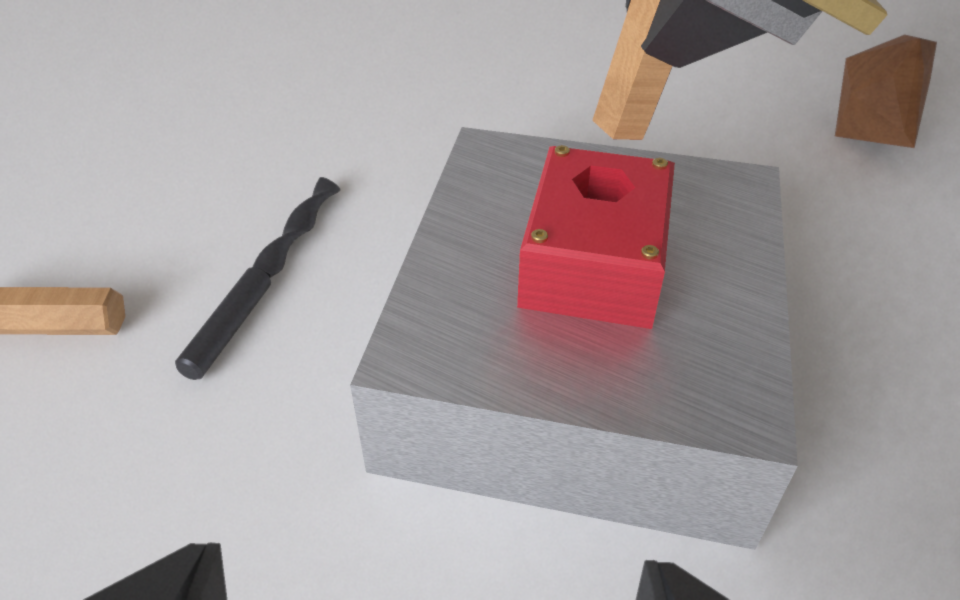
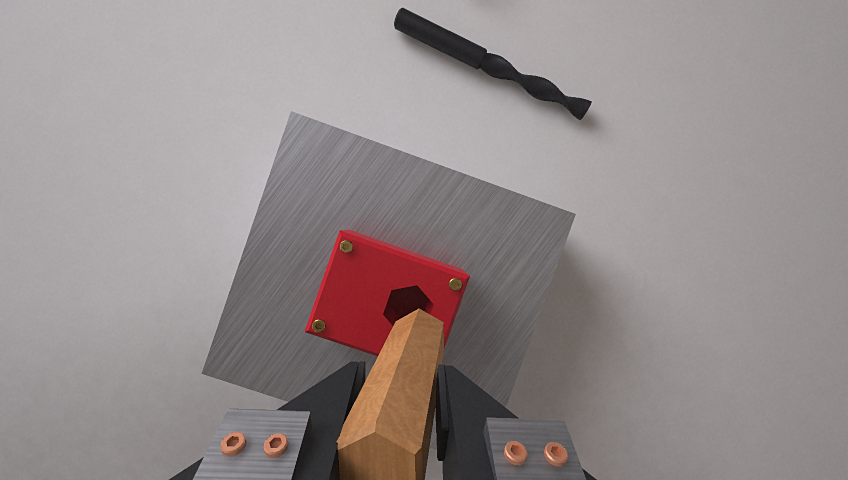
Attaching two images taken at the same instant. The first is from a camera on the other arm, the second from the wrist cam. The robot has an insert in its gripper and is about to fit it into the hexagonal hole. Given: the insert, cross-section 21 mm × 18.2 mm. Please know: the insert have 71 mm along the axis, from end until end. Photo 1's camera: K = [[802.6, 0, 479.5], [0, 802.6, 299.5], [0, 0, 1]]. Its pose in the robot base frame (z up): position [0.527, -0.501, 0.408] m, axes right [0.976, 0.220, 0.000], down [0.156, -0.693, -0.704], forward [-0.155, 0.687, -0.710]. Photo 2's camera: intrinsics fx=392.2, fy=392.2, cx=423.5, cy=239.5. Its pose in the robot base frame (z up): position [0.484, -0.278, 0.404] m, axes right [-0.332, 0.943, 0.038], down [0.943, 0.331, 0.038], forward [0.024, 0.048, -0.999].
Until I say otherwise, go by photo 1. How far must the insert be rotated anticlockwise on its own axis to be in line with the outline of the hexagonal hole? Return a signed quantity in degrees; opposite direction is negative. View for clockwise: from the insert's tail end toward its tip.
-21

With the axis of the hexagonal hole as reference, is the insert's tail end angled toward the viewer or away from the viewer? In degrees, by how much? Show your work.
If it were straight, the insert would be seen about 58° from end-on
It's seen about 52° from end-on
Its tail end leans 58 - 52 = 6° toward the viewer, so its tip points away from the viewer
Answer: 6° toward

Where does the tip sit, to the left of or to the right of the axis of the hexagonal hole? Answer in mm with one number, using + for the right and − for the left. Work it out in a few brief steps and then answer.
Tip at [620, 123], hexagonal hole at [603, 183]
Gap along the axis ≈ 21.5 mm
Pushed straight in, it lands at [613, 174]
Its miss has a component of 8.6 px to the right
Scale that way ≈ 2.82 px/mm
Offset = 8.6 / 2.82 = 3.0 mm
Answer: +3.0

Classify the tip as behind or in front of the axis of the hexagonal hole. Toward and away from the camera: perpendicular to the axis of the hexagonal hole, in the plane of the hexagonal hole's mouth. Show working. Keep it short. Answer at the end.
Photo 1: tip at [620, 123], hexagonal hole at [603, 183]
Photo 2: tip at [420, 333], hexagonal hole at [408, 309]
Let g be the gap along the axis, d the offset away from photo 1's camera, and s the offset to the right in photo 1
s ≈ 3.1 mm
In photo 1 it looks 20.6 mm out along the axis: 0.8 g + 0.59 d = 20.6
In photo 2 it looks 4.5 mm across the axis (right is positive): 0.95 d - 0.3 s = 4.5
Solving: g = 21.5 mm, d = 5.7 mm
Answer: Behind
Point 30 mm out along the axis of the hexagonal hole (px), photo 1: [613, 109]
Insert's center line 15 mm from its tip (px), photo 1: [633, 88]
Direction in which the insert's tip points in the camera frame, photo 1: [-0.14, 0.59, 0.79]
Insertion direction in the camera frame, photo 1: [0.00, 0.70, 0.71]
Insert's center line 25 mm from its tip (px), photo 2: [410, 364]
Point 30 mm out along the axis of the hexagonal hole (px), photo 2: [408, 327]
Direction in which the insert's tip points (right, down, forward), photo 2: [0.11, -0.16, 0.98]
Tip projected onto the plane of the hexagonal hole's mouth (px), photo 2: [418, 320]

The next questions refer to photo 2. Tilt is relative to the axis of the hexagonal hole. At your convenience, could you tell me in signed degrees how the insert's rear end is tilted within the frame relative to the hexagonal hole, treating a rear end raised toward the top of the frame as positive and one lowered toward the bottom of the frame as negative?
-7°

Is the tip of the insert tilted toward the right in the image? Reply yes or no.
yes

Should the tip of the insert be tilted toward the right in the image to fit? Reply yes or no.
no
